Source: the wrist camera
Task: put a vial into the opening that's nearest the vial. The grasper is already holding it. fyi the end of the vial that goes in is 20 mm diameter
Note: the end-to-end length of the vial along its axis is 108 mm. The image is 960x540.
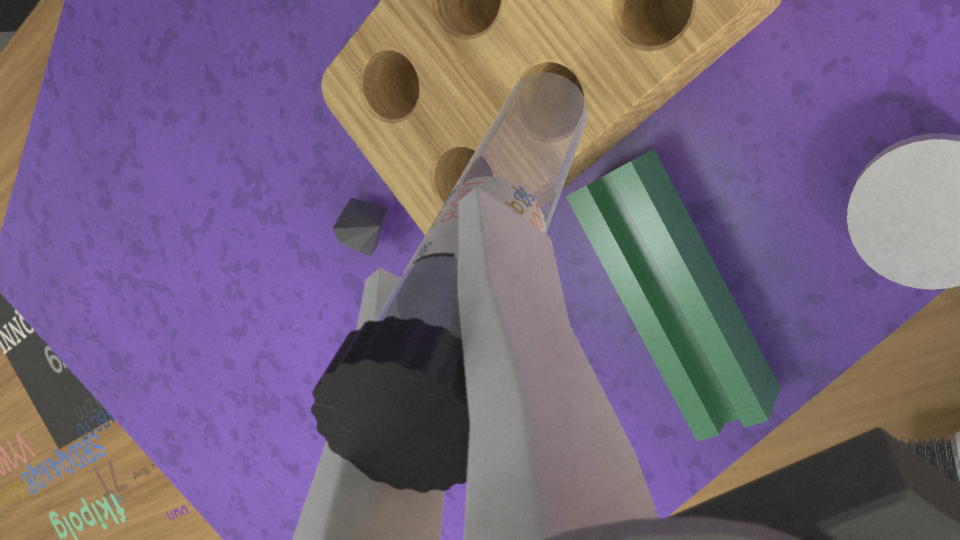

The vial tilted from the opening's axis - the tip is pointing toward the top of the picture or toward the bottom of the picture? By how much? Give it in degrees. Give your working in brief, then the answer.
Tip at [547, 110]
50 mm back along its center line: [498, 213]
If it were straight, that would be at [442, 140]
The difference has a component of 85.3 px toward the bottom of the picture
At about 5.22 px/mm, that's 85.3 / 5.22 = 16.3 mm
Its back end leans asin(16.3 / 50) = 19° that way, so its tip points toward the top of the picture
Answer: 19° up

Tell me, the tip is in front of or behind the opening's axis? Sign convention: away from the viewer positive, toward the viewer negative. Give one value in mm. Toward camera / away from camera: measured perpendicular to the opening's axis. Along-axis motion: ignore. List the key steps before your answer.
Tip at [547, 110], opening at [547, 101]
Gap along the axis ≈ 25.2 mm
Pushed straight in, it lands at [584, 99]
Its miss has a component of 36.8 px toward the viewer
Scale that way ≈ 3.41 px/mm
Offset = 36.8 / 3.41 = 10.8 mm
Answer: -10.8

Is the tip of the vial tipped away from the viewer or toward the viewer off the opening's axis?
Away

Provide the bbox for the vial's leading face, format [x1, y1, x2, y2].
[511, 75, 583, 143]

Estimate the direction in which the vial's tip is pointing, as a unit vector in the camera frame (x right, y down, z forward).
[0.26, -0.56, 0.79]

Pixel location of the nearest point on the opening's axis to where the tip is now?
[506, 111]
